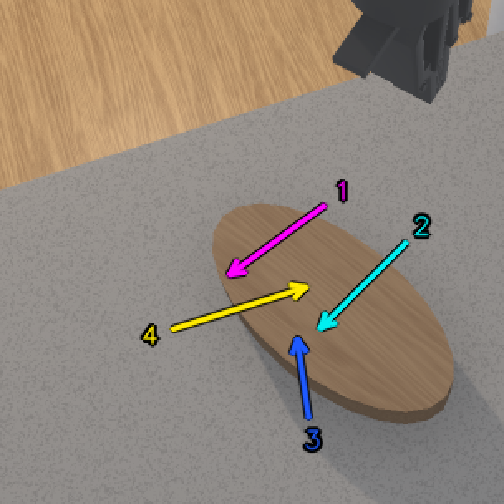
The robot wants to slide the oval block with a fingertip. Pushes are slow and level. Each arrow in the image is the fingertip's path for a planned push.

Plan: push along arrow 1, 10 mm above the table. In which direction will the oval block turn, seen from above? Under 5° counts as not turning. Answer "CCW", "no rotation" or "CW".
CCW
